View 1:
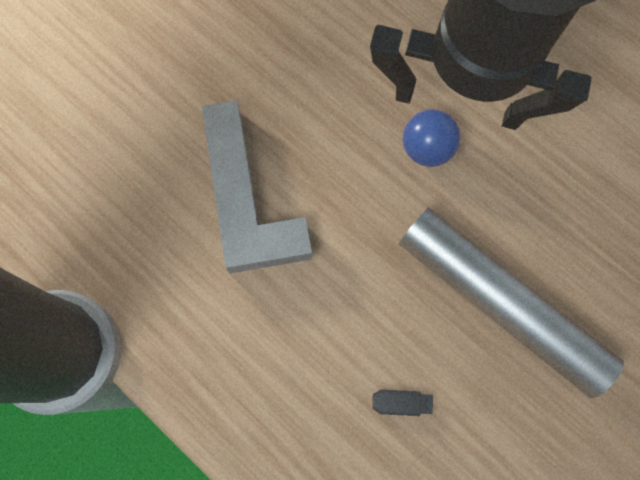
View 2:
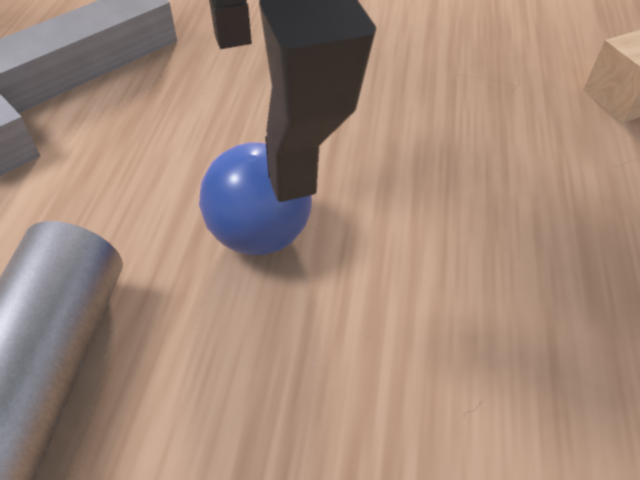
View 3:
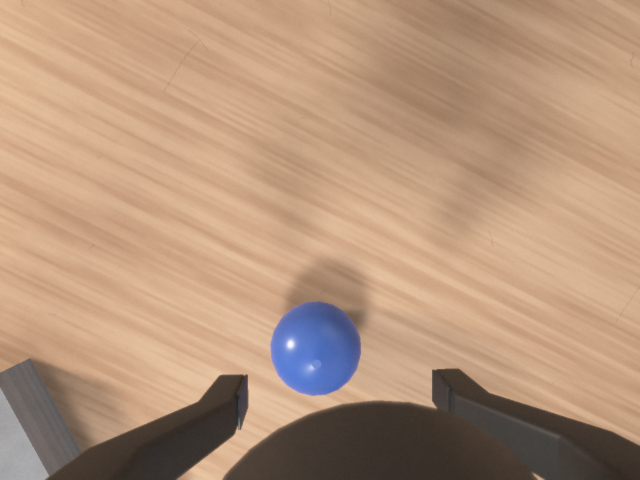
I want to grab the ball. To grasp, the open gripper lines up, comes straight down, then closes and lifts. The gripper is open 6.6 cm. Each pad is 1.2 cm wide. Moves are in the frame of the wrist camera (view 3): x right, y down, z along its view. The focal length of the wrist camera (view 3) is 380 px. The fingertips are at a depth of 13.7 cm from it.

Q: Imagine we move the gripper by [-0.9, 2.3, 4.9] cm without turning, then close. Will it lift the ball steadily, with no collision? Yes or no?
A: No

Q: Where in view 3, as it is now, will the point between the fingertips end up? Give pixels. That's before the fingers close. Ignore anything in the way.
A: [316, 395]

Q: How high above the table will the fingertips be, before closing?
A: 2.8 cm

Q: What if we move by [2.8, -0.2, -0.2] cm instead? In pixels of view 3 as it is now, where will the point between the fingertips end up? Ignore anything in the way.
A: [420, 384]

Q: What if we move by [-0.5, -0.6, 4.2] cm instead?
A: [324, 339]

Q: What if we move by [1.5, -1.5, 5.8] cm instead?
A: [362, 314]

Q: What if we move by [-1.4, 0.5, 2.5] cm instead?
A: [305, 375]

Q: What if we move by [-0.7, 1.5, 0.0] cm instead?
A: [321, 429]

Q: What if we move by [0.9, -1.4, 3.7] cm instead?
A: [356, 326]
